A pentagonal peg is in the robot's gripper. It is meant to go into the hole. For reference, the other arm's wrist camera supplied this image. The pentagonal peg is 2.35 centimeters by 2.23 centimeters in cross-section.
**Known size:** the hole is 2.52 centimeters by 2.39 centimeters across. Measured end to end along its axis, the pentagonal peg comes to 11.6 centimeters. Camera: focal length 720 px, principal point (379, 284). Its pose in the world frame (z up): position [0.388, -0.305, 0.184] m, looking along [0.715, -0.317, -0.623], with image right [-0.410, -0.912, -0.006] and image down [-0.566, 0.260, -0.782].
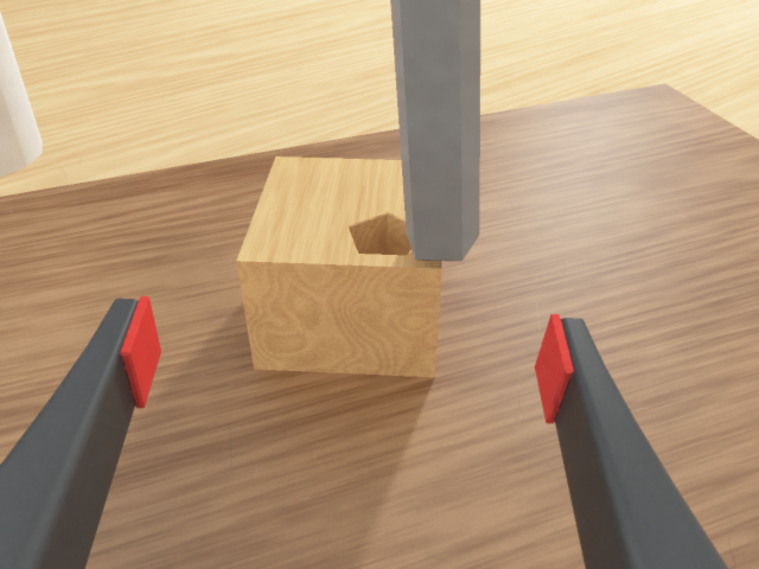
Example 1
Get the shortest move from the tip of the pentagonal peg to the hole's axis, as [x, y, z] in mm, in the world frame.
[16.3, 12.4, 0.0]
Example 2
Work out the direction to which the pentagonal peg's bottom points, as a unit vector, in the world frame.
[-0.04, -0.06, -1.00]
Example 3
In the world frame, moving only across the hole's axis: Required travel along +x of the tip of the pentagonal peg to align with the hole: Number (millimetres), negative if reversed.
16.3
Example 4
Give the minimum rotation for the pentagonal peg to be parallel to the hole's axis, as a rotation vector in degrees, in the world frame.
[4, -2, 0]
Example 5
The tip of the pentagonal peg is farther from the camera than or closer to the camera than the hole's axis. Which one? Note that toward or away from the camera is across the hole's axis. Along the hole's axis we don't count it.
closer
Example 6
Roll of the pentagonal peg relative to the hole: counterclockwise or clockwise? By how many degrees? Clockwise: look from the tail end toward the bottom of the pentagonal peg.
5° clockwise
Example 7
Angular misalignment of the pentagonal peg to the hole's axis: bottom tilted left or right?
right
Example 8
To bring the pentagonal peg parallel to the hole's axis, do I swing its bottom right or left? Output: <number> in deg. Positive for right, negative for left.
-4
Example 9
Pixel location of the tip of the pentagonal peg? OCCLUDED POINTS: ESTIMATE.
(441, 244)
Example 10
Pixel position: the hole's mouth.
(384, 234)
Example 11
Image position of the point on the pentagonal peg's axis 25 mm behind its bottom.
(439, 175)
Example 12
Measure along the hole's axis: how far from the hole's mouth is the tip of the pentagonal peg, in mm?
2.9 mm
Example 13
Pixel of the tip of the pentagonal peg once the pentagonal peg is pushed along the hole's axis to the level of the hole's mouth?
(441, 251)
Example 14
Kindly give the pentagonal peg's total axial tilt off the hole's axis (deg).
4
